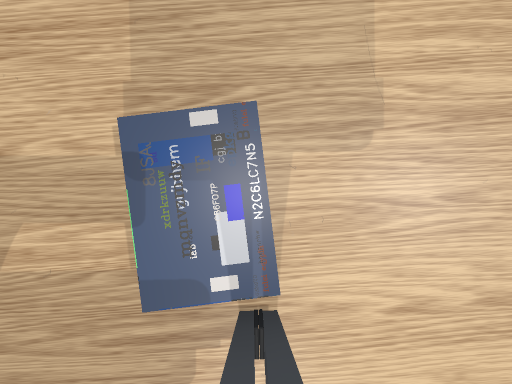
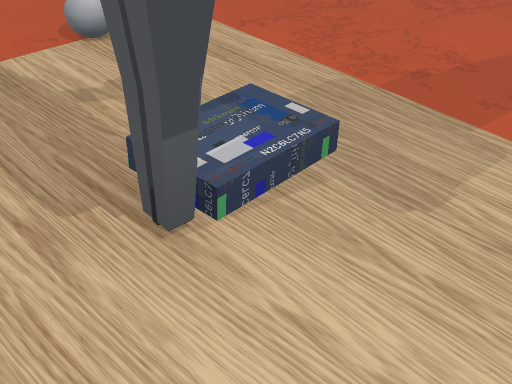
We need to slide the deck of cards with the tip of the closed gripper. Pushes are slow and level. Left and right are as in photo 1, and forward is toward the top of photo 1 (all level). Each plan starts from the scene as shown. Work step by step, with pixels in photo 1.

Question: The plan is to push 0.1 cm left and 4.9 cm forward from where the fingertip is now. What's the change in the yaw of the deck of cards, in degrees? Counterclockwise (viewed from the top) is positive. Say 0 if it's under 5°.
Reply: Center of mass: (203, 205)
Path: (258, 322) to (256, 219)
Looking along the push, its line passes 2.5 cm right of the center of mass.
Pushing on the right turns it counterclockwise.
Answer: 20

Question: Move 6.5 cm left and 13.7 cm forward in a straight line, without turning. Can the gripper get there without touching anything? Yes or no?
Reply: Path of the gripper's tip: (258, 322) to (119, 32)
Height above the table: 0.4 cm to 0.4 cm
After 1.0 cm, a finger hits the deck of cards at (226, 300).
Answer: No

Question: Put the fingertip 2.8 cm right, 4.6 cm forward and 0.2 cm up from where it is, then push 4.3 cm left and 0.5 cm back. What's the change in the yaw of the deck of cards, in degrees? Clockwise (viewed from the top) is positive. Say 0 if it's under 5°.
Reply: Center of mass: (203, 205)
Path: (319, 226) to (228, 237)
Looking along the push, its line passes 1.6 cm left of the center of mass.
Pushing on the left turns it clockwise.
Answer: 21
